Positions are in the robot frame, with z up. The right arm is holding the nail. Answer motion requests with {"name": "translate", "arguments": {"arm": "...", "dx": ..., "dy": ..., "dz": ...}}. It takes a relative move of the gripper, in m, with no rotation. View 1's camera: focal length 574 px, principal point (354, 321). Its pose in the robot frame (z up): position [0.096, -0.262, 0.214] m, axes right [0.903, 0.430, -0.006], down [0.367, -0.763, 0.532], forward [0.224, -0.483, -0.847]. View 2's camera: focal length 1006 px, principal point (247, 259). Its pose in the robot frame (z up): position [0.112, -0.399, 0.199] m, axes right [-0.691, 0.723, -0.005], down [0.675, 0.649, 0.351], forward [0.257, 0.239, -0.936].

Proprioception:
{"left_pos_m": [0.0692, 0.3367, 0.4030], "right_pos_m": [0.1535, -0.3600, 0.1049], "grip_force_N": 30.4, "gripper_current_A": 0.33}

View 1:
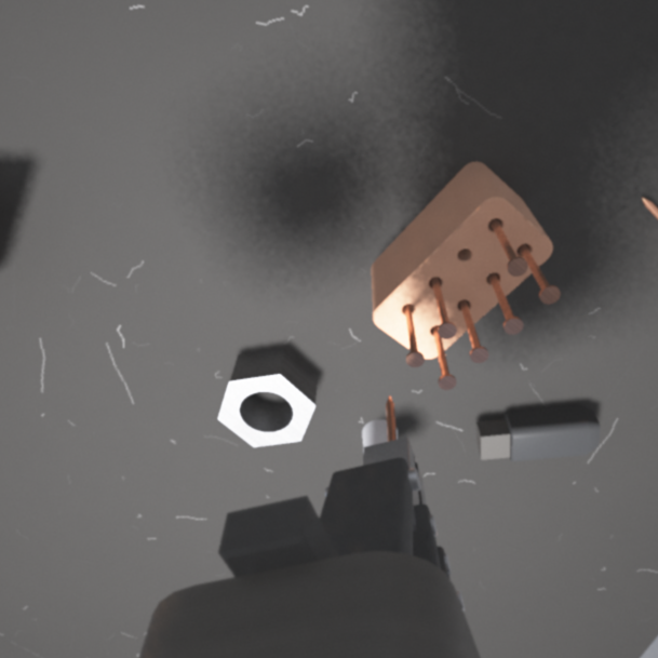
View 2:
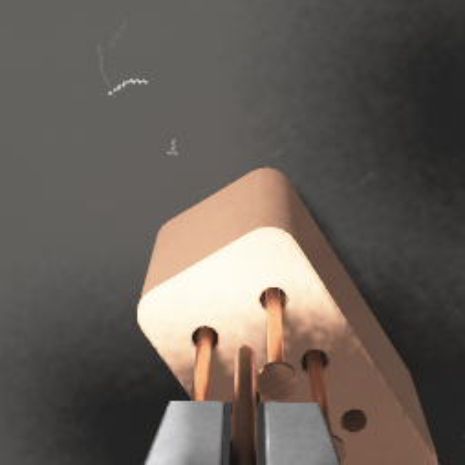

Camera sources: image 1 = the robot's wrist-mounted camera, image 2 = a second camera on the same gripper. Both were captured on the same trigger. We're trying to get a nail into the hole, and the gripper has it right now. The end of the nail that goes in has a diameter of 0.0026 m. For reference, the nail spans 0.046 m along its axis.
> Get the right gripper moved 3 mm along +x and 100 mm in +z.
{"name": "translate", "arguments": {"arm": "right", "dx": 0.0030, "dy": 0.0000, "dz": 0.1000}}

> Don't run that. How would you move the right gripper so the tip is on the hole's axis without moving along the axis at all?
{"name": "translate", "arguments": {"arm": "right", "dx": 0.0111, "dy": 0.0375, "dz": 0.0000}}
